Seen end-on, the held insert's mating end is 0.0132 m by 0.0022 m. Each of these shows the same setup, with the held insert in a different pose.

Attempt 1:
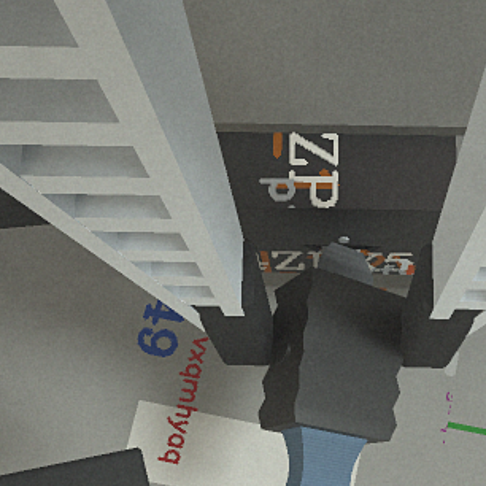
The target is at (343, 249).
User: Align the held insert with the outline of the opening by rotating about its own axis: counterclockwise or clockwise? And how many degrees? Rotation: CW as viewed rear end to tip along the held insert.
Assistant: counterclockwise, 29.1°
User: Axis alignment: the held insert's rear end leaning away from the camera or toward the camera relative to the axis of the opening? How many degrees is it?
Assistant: away, 1.0°
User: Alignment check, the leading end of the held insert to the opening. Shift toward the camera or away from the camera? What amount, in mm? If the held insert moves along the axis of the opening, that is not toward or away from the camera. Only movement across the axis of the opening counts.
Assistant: away, 1.9 mm

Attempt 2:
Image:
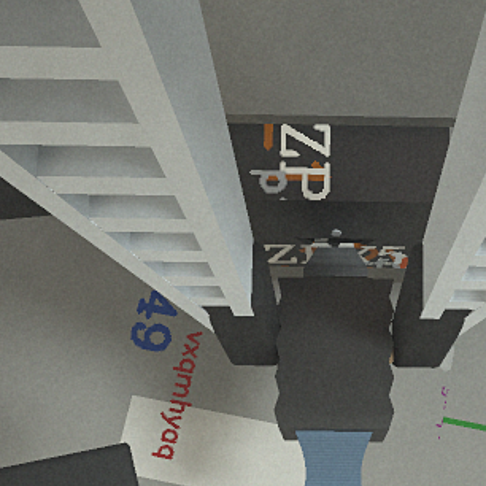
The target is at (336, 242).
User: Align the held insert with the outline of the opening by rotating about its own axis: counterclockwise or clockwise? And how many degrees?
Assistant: 0.0°
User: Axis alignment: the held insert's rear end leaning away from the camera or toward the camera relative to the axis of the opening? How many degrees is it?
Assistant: 0.0°
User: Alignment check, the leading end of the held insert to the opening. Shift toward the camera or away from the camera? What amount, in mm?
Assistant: 0.0 mm

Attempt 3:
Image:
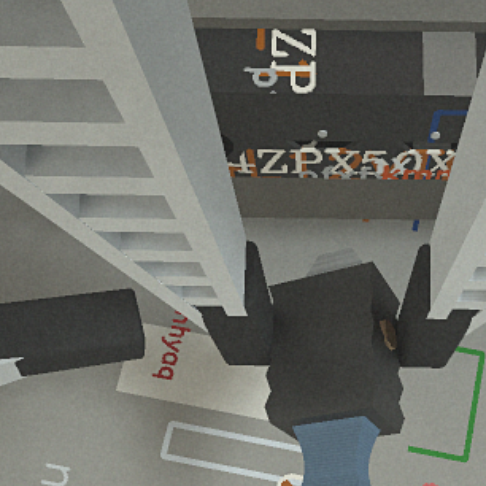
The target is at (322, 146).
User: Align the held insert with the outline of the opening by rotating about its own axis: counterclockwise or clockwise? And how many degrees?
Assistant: clockwise, 23.7°
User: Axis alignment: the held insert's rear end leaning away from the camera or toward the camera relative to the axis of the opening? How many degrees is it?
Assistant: toward, 6.5°
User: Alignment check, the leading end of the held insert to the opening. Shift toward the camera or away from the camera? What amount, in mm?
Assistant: away, 5.2 mm

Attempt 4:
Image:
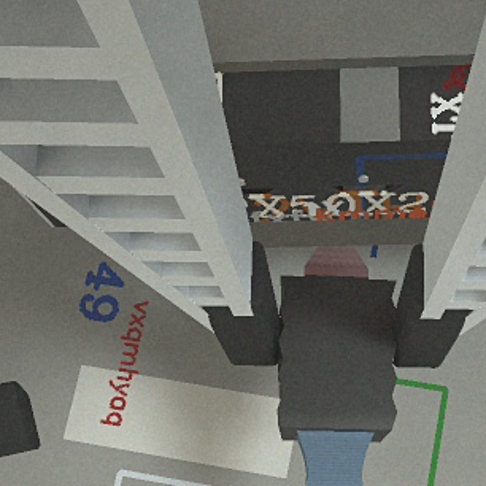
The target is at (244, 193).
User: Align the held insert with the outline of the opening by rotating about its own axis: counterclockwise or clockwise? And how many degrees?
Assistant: counterclockwise, 6.5°
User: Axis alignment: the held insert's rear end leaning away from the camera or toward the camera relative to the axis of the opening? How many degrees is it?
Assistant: away, 0.3°
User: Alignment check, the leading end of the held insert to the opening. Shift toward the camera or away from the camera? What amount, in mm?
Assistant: away, 1.8 mm
